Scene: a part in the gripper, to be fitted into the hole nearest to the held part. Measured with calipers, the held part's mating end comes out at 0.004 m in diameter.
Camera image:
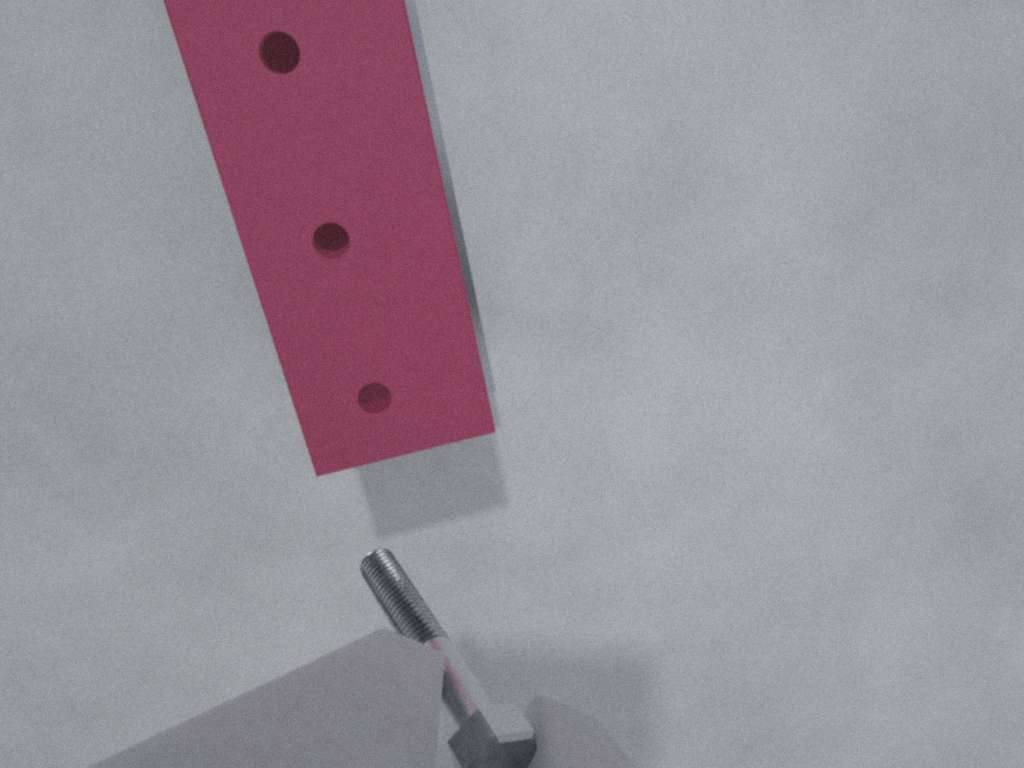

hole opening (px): (374, 398)
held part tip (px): (376, 563)
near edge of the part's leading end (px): (375, 547)
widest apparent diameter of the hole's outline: 34 px
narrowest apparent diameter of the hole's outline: 31 px
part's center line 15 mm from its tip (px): (433, 653)
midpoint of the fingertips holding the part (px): (484, 686)
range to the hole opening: 12.4 cm
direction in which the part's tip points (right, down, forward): [-0.48, -0.38, 0.79]
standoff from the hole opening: 39.8 mm
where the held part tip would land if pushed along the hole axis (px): (367, 412)

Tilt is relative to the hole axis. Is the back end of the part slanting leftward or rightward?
It slants rightward.

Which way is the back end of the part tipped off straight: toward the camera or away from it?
The back end is tipped away from the camera.

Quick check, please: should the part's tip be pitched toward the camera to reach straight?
No

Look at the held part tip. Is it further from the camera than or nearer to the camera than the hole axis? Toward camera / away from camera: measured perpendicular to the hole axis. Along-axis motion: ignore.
further
